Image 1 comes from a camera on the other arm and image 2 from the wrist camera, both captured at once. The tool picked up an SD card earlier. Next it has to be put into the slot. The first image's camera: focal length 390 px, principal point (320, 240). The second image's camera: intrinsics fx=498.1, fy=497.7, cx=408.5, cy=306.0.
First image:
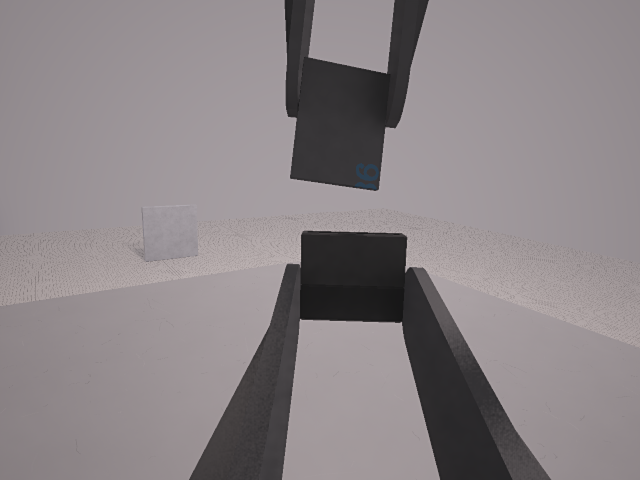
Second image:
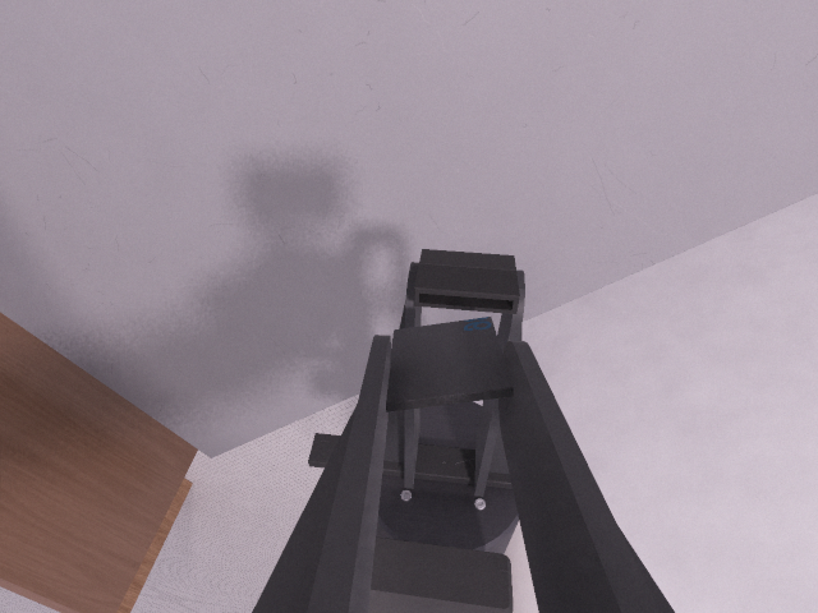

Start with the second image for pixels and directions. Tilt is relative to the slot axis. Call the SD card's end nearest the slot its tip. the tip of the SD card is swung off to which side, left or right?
left
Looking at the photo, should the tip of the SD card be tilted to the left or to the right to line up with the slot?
To the right.
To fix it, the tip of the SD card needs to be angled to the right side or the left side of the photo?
It needs to be angled to the right side.
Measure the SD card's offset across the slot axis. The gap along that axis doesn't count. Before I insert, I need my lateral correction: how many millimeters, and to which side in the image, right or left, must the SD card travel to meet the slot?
5.4 mm, right
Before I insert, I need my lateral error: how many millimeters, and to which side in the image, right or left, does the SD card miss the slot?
5.4 mm, left
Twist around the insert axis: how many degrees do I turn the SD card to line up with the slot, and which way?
12°, clockwise
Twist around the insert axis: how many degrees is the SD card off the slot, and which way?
12°, counterclockwise
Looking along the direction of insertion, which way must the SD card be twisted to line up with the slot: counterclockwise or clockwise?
clockwise
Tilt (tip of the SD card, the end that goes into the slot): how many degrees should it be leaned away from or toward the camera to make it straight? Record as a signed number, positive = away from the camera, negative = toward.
-10°
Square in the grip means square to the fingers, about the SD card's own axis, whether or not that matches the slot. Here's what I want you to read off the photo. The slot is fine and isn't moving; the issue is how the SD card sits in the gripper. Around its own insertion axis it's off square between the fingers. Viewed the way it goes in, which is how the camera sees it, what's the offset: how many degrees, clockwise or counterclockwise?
12 degrees counterclockwise
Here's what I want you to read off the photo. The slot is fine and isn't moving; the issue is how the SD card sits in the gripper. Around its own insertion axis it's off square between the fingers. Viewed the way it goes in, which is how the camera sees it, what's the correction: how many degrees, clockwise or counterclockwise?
12 degrees clockwise
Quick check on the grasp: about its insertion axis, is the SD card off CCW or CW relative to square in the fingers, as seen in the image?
CCW
